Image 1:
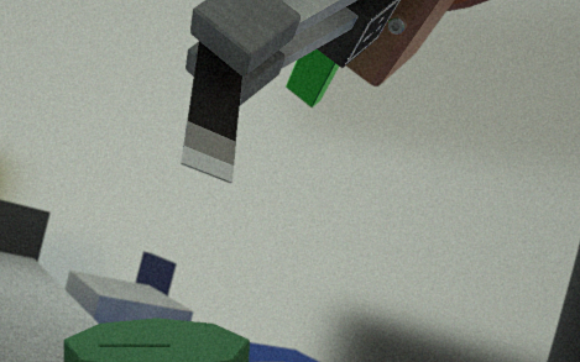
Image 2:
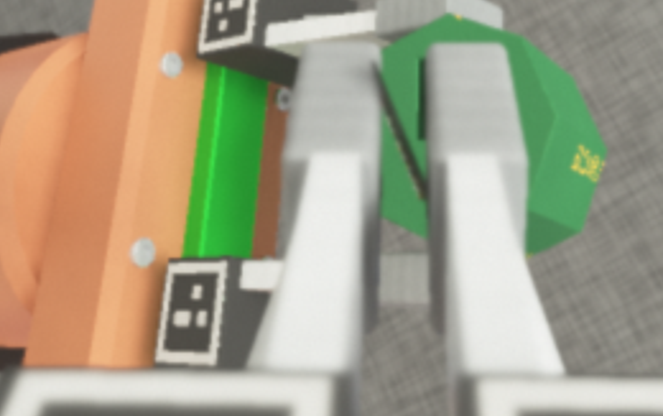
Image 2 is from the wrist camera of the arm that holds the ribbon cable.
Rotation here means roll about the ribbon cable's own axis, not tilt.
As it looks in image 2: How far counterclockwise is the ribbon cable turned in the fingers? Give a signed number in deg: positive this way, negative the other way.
24
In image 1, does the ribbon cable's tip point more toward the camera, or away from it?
Toward
